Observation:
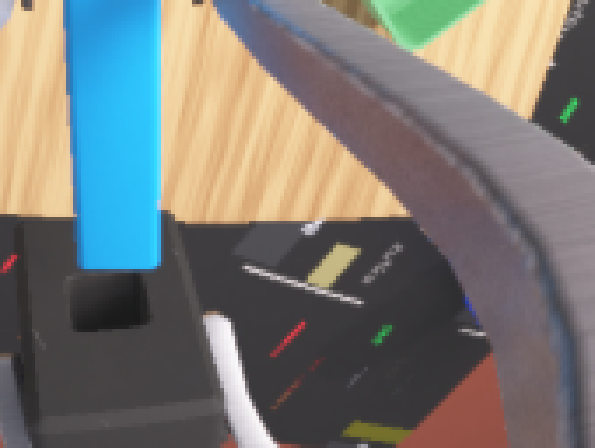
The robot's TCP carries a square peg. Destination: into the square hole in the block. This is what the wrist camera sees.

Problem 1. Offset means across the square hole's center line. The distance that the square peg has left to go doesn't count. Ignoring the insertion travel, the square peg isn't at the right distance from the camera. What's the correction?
Move it farther from the camera.

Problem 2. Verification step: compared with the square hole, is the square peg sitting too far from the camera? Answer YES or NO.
NO

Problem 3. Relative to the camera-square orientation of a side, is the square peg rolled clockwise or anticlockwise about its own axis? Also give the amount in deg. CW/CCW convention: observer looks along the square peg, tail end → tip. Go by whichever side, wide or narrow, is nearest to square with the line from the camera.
Clockwise, 1°

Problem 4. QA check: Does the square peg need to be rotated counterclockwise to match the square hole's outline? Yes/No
Yes

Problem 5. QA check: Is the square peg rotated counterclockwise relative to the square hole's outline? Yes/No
No
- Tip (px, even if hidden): x=118, y=243
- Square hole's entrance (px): x=107, y=300
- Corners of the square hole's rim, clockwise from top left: x=65, y=277, x=139, y=269, x=151, y=324, x=72, y=332
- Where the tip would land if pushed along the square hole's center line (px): x=120, y=322
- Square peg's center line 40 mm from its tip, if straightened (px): x=113, y=43
